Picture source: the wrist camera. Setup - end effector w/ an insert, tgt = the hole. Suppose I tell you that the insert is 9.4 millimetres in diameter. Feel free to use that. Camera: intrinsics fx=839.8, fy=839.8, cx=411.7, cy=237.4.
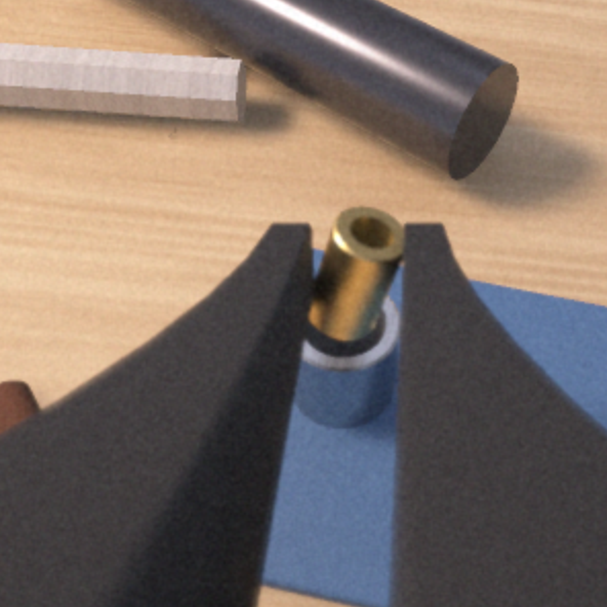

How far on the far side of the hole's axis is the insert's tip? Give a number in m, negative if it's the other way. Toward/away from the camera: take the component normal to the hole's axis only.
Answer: -0.0050
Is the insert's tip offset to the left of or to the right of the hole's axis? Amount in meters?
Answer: left, 0.0002 m
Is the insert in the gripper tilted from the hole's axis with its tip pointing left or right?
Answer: left
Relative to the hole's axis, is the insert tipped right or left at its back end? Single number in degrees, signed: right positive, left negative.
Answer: 13
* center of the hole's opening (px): (343, 321)
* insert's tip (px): (342, 311)
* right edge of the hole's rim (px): (386, 321)
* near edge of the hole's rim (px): (343, 358)
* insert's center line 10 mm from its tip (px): (361, 260)
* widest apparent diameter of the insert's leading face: 71 px
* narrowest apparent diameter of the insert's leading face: 53 px
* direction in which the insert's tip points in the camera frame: [-0.29, 0.69, 0.66]
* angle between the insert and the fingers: 70°
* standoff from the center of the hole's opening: 0.0092 m
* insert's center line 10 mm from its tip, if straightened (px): (342, 262)
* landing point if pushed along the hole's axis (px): (341, 350)
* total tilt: 14°
